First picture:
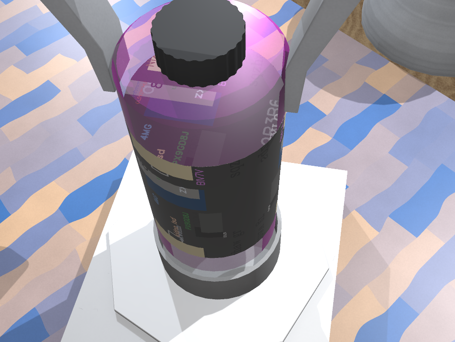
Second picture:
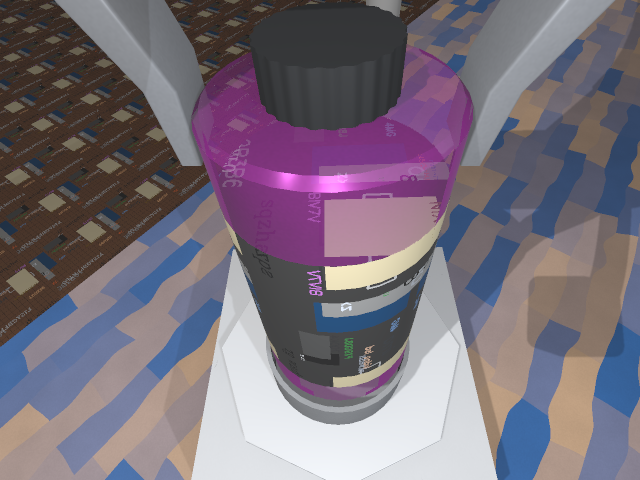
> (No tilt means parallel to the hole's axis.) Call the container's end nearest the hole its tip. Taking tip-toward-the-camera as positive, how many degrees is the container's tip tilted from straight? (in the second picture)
2 degrees
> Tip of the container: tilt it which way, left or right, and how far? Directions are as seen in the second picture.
2° to the left
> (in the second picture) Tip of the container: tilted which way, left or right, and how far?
2° to the right
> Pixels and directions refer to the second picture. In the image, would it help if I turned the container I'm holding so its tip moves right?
No
